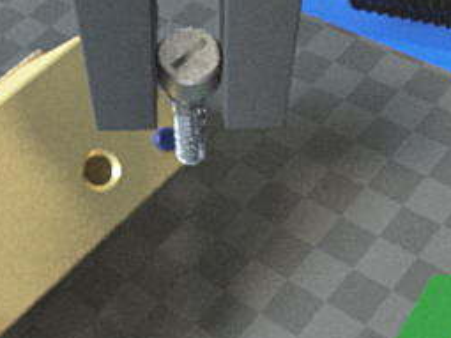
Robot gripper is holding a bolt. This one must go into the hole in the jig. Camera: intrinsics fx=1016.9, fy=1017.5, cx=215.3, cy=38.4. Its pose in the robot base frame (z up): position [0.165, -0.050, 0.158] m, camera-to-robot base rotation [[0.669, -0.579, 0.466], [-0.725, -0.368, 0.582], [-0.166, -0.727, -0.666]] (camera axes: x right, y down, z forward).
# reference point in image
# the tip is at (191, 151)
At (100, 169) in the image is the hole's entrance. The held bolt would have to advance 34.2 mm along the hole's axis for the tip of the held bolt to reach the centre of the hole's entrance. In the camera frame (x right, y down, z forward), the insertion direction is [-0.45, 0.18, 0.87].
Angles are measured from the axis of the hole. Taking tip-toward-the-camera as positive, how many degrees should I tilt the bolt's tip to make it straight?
21 degrees

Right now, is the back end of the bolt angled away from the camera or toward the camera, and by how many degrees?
Toward the camera, 21 degrees

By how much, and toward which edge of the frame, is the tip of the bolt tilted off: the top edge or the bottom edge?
27° toward the bottom edge

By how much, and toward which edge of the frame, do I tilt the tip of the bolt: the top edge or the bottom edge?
27° toward the top edge

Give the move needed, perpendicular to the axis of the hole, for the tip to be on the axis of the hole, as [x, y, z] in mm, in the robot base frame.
[0.0, 0.0, 0.0]

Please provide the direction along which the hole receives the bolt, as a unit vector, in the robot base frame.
[0.00, 0.77, -0.64]

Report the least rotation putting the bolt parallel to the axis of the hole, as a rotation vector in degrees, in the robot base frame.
[33, 2, 3]
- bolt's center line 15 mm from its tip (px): (190, 94)
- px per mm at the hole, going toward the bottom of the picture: 6.2
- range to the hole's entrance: 16.6 cm
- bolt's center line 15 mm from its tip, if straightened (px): (245, 140)
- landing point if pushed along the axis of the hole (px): (100, 169)
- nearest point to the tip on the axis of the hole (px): (191, 151)
